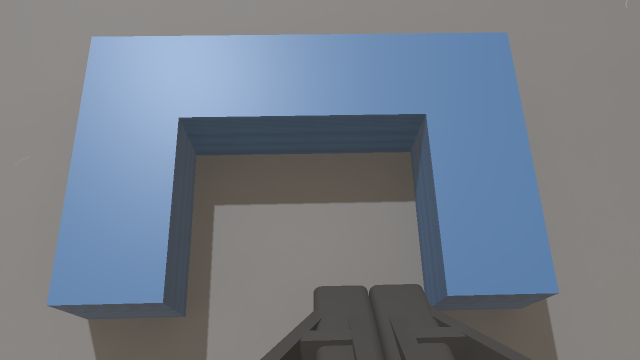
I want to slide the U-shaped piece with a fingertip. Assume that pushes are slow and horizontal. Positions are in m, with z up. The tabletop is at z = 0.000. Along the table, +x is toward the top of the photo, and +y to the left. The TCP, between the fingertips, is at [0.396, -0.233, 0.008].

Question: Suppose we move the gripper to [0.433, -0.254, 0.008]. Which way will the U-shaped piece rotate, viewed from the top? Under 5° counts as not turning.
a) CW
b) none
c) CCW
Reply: c
